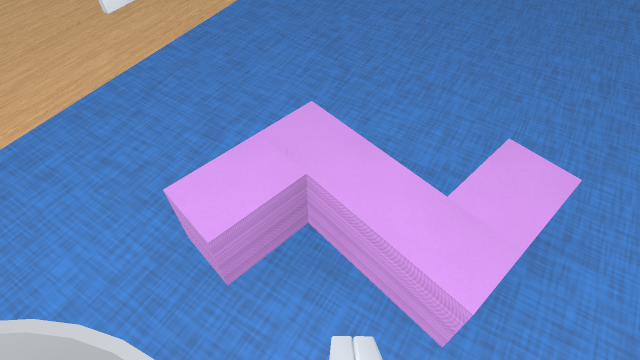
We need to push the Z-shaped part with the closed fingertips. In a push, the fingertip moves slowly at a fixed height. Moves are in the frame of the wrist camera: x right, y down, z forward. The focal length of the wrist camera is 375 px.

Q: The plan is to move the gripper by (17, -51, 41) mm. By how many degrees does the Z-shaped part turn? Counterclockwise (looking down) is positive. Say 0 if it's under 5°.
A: 31
